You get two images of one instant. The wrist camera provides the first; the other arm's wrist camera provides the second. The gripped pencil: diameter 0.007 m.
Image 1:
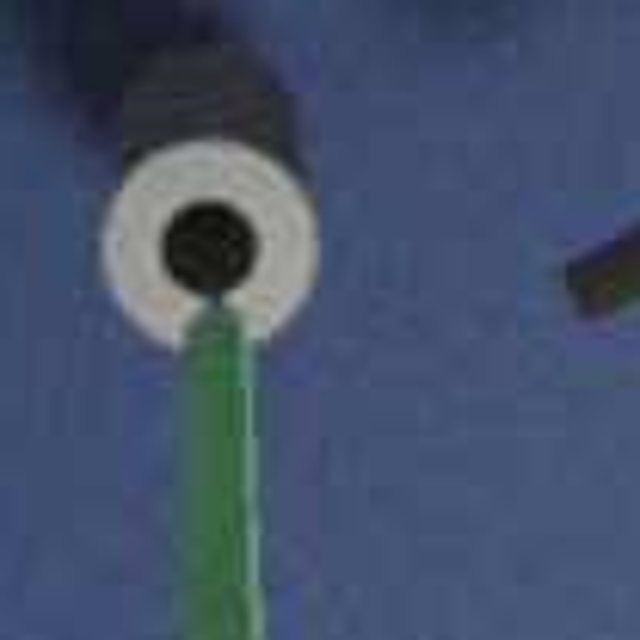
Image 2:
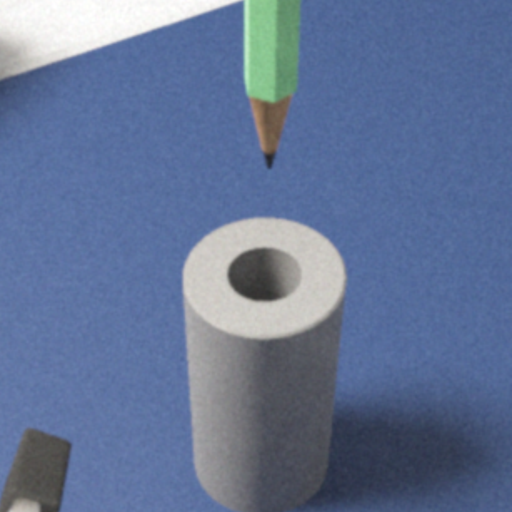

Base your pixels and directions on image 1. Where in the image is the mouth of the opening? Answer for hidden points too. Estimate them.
(209, 249)

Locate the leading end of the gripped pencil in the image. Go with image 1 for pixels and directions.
(217, 297)

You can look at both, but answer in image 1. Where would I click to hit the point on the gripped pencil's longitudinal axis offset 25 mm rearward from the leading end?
(217, 373)

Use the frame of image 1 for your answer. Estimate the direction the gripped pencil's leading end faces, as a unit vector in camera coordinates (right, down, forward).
[0.00, -0.49, 0.87]

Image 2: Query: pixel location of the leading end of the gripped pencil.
(269, 167)

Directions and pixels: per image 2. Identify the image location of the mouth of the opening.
(264, 274)

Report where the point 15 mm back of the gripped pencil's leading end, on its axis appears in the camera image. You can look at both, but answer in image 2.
(271, 73)

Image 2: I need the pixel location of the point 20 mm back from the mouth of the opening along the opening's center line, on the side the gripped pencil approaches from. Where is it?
(266, 171)

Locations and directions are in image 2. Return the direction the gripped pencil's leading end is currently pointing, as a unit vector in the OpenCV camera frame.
[0.04, 0.56, 0.83]

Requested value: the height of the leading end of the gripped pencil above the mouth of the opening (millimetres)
22

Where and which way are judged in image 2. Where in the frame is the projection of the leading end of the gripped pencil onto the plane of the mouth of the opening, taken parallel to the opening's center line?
(266, 281)

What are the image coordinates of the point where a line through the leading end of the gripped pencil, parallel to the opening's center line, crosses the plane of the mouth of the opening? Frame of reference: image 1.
(217, 238)

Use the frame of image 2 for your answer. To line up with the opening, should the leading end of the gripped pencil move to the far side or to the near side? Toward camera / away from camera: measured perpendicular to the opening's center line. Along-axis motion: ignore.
far side

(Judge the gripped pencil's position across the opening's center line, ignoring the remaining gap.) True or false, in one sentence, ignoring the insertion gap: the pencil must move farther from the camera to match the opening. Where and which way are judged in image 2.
True, it must move farther from the camera.
